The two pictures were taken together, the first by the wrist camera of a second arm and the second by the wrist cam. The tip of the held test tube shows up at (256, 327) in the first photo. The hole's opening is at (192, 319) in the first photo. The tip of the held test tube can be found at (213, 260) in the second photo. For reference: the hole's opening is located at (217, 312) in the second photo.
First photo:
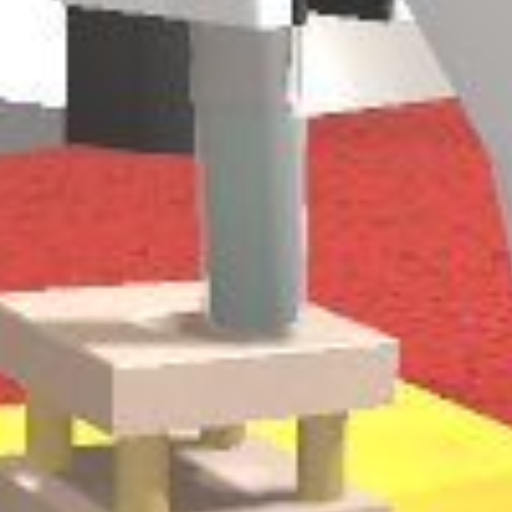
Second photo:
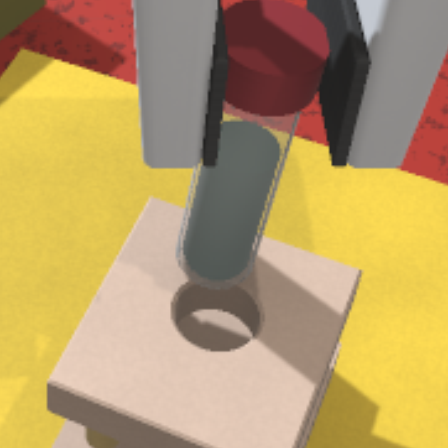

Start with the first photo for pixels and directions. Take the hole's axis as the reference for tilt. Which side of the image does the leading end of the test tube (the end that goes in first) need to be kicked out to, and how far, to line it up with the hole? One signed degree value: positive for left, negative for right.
3°

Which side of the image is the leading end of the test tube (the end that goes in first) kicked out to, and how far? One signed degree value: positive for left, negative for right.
-3°

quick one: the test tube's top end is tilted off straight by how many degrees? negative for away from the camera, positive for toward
+3°

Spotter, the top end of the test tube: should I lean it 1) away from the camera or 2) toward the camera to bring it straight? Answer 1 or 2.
1

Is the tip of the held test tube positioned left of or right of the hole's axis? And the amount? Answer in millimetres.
6 mm right

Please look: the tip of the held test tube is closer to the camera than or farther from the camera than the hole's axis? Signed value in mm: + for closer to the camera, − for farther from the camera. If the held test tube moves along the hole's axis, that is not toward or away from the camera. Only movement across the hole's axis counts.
5
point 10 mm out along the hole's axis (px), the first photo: (193, 224)
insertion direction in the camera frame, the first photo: [-0.08, 0.97, 0.25]
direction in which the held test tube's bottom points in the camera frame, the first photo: [-0.04, 0.95, 0.31]
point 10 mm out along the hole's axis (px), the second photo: (224, 266)
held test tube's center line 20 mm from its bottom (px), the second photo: (239, 161)
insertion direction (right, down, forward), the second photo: [0.00, 0.69, 0.72]
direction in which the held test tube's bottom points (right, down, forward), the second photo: [-0.08, 0.69, 0.72]
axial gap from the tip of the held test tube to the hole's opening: 1 mm
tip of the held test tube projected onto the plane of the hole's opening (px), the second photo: (213, 262)
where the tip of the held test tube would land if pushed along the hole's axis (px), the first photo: (256, 332)
